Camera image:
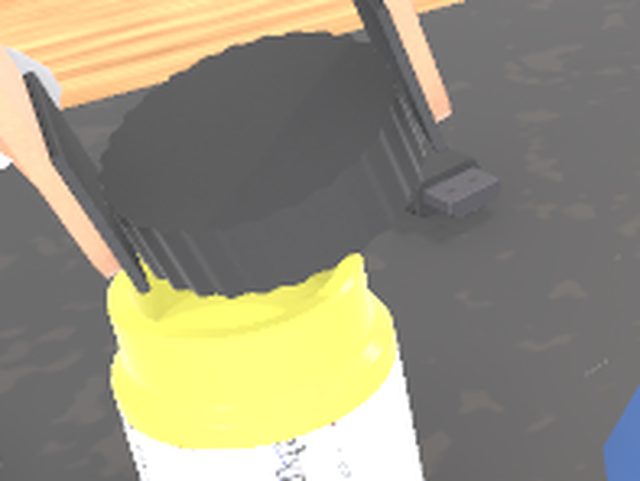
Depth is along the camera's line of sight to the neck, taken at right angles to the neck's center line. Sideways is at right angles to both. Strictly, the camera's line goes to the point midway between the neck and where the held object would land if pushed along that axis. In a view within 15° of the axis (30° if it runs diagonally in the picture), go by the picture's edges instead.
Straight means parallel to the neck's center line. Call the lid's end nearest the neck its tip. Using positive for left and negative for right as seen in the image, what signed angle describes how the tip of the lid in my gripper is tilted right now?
-13°

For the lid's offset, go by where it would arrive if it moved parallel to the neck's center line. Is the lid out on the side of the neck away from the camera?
No

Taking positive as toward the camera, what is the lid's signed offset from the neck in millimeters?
+8.0 mm

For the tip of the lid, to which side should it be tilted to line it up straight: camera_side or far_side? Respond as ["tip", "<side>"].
["tip", "camera_side"]

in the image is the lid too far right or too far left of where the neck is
too far right

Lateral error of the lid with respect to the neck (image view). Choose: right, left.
Right

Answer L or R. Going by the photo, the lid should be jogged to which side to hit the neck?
L
